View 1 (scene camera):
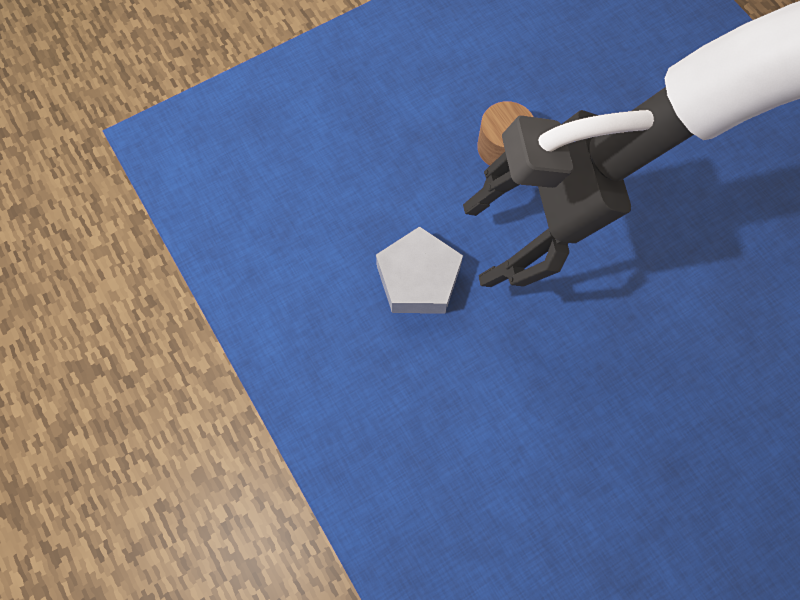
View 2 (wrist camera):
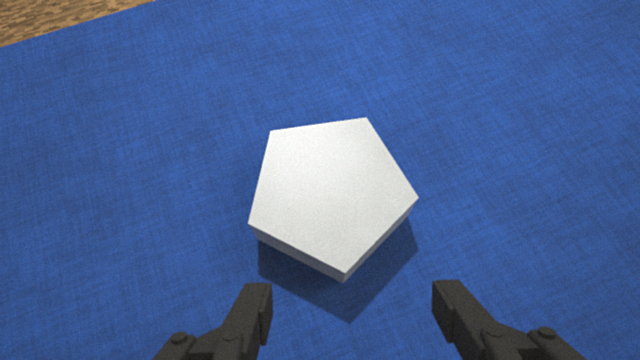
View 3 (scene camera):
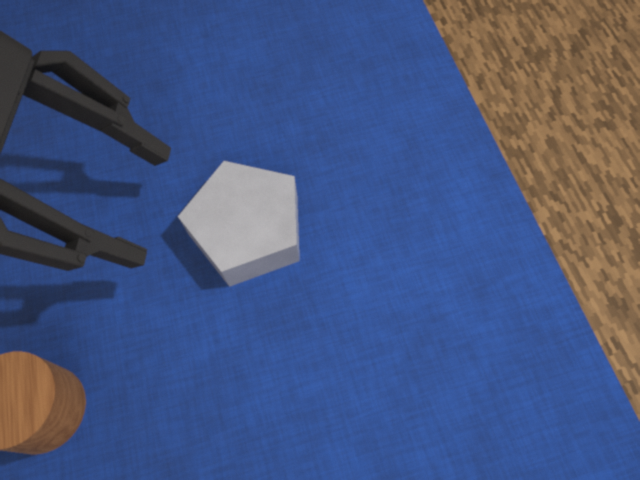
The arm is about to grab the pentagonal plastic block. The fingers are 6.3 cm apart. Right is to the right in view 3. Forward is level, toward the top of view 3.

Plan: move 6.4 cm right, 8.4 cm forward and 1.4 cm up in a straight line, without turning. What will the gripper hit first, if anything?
Nothing
